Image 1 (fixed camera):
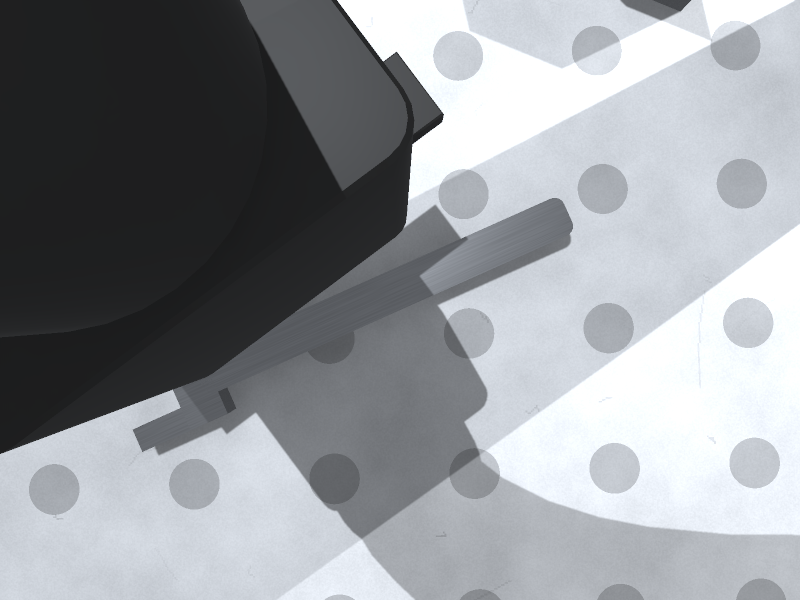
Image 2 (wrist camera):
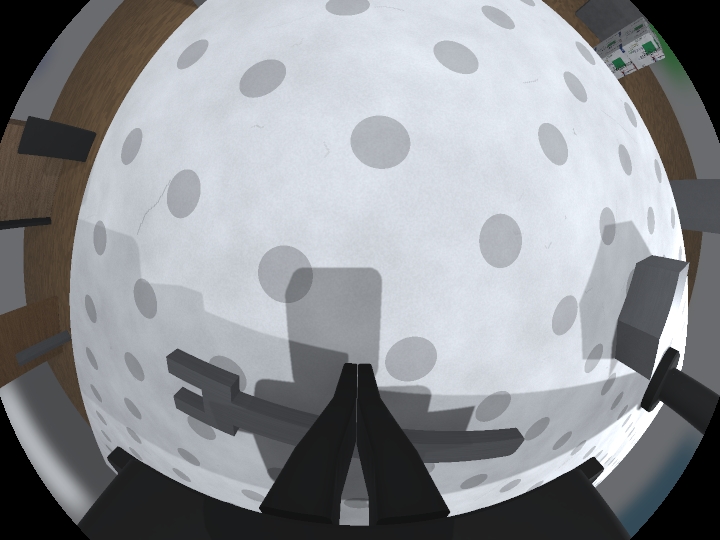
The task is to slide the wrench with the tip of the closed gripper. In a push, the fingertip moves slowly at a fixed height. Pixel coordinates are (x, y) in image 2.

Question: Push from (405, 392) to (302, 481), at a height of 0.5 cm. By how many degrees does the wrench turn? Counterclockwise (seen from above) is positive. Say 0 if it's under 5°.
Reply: -44
